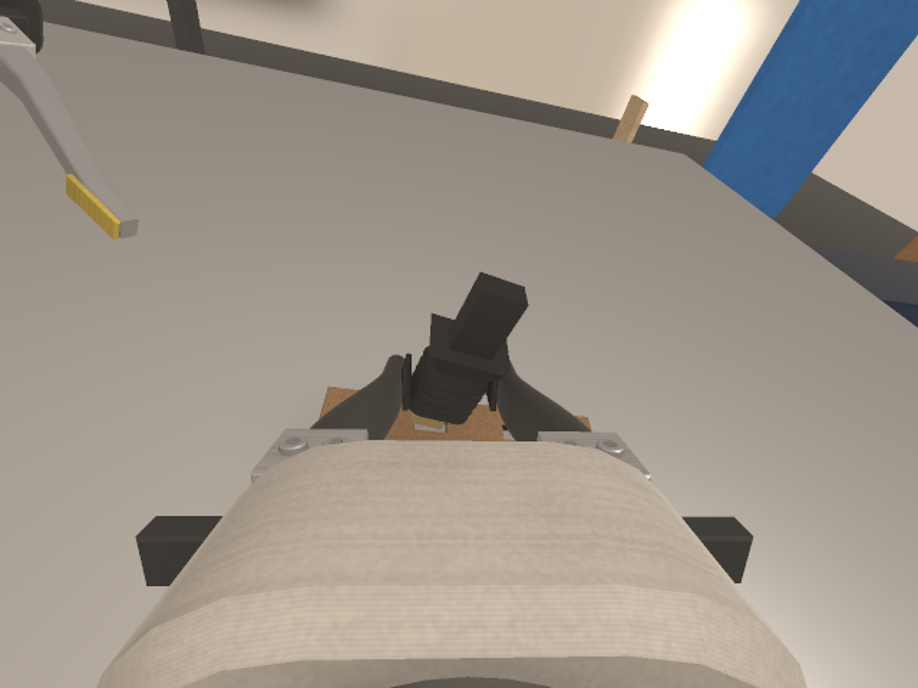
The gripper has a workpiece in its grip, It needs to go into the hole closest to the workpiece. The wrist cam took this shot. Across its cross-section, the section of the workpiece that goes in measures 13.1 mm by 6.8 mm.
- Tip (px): [426, 419]
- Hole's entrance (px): [430, 424]
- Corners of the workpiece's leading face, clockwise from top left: [412, 410], [440, 416], [440, 429], [411, 422]
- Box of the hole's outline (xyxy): [414, 415, 446, 432]
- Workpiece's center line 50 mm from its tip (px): [474, 337]
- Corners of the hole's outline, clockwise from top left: [415, 415], [446, 418], [446, 432], [414, 429]
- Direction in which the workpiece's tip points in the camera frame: [-0.38, 0.66, 0.64]
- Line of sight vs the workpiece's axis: 39°
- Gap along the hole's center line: 2.6 mm
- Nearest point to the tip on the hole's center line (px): [431, 420]
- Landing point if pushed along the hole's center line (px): [425, 423]
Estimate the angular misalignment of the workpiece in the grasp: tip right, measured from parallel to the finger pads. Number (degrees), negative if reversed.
-20
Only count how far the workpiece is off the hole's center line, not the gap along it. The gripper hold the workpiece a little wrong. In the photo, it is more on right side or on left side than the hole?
Left side
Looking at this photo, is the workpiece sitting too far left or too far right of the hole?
It's sitting too far left.
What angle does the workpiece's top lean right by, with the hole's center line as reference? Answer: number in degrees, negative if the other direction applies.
11
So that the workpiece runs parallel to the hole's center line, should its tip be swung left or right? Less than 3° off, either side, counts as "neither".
Right
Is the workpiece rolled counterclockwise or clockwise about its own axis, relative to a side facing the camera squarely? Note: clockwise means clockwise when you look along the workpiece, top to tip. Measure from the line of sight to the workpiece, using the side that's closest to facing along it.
Counterclockwise
